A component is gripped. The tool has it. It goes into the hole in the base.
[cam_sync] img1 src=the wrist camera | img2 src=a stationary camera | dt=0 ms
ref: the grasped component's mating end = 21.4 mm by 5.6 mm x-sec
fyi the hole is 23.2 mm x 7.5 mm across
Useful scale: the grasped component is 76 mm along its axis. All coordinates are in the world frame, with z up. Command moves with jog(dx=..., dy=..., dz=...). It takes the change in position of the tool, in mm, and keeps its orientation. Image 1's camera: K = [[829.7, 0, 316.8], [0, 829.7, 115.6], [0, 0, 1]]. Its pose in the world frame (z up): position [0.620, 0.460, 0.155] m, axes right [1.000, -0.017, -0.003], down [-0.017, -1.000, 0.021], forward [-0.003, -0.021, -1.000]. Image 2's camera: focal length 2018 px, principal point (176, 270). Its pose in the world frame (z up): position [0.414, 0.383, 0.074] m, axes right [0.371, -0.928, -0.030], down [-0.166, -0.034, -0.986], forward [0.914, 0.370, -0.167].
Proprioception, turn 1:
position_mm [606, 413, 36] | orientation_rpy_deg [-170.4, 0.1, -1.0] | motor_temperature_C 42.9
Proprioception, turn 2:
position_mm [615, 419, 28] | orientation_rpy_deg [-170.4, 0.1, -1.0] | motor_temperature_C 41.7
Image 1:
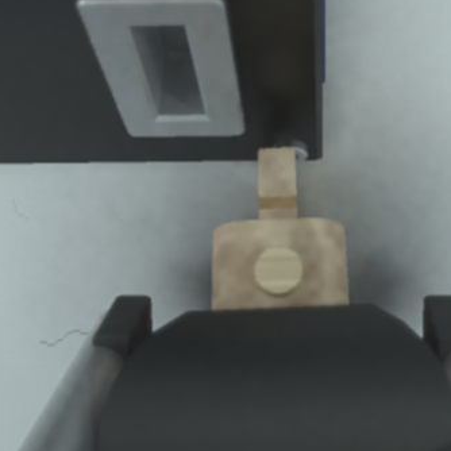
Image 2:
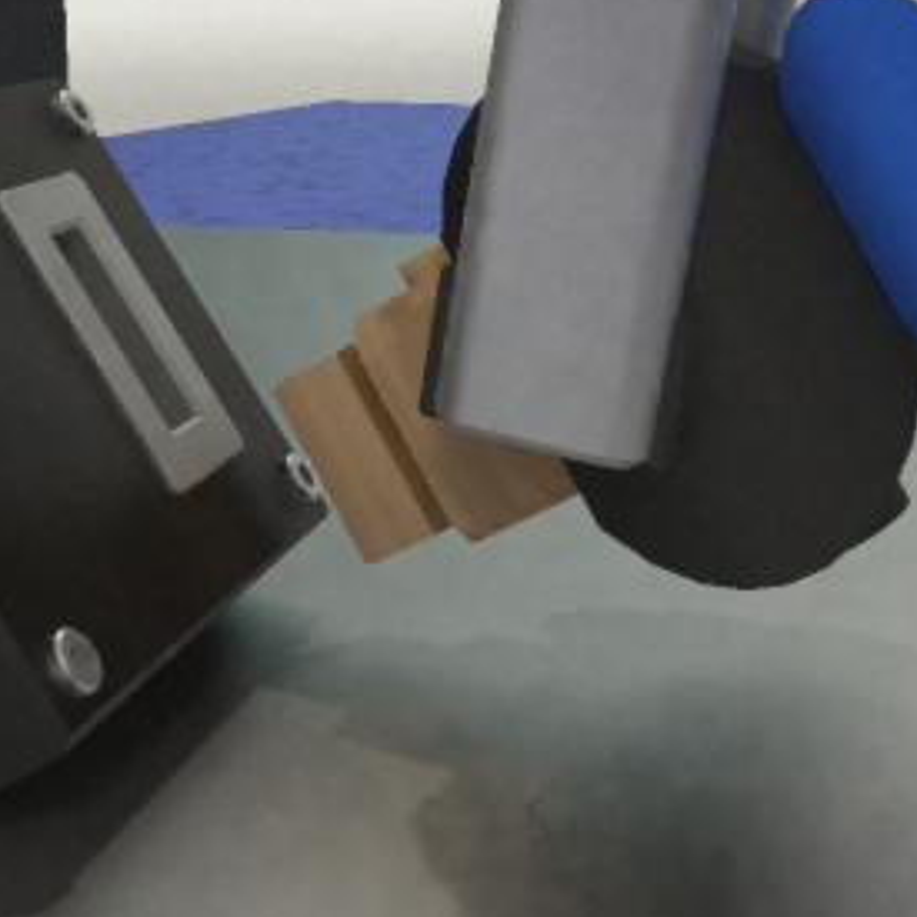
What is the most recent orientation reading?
[-170.4, 0.1, -1.0]
